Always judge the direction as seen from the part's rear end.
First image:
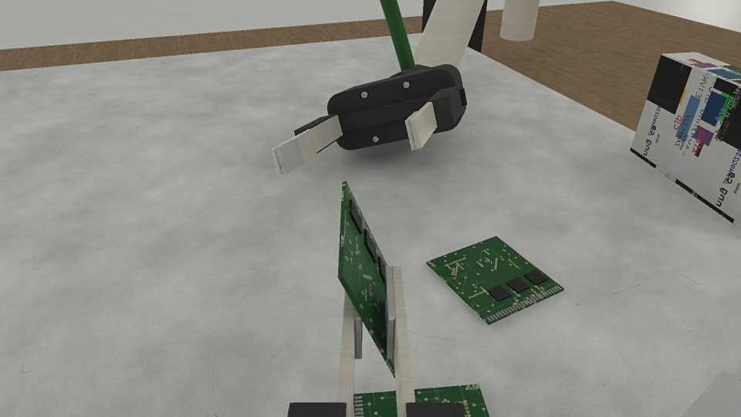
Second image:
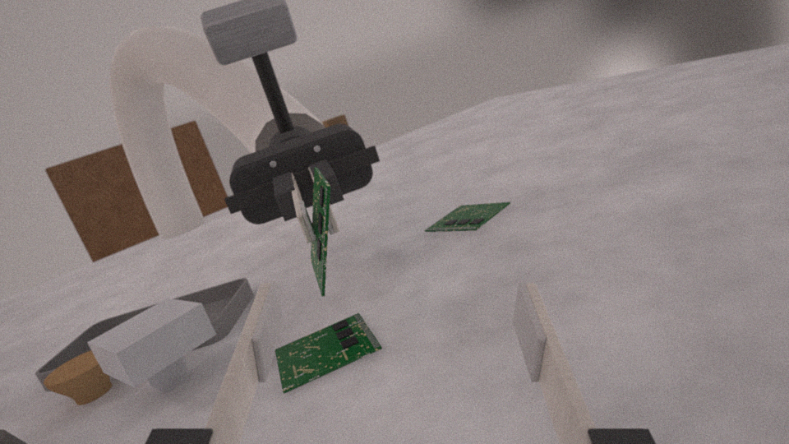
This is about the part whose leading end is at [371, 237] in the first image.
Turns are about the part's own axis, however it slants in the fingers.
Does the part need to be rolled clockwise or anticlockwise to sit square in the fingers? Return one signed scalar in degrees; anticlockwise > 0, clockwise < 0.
-22
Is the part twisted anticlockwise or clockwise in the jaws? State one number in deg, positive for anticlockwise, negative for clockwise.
+22
